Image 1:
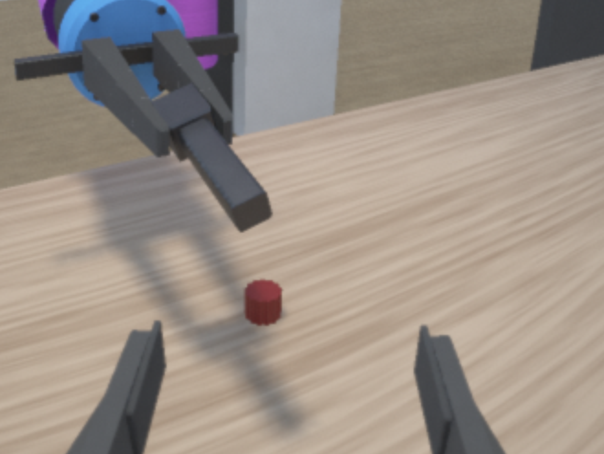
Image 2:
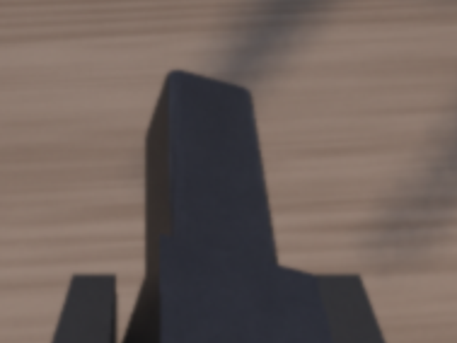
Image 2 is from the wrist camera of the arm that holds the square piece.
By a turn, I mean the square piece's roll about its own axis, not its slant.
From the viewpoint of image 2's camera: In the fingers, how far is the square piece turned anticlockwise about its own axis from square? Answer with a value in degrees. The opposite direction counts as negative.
-17.4

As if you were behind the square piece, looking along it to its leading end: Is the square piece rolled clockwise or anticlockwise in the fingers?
clockwise

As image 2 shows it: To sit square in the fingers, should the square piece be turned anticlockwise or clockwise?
anticlockwise

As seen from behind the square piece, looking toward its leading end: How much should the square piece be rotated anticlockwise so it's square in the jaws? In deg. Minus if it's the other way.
17.4
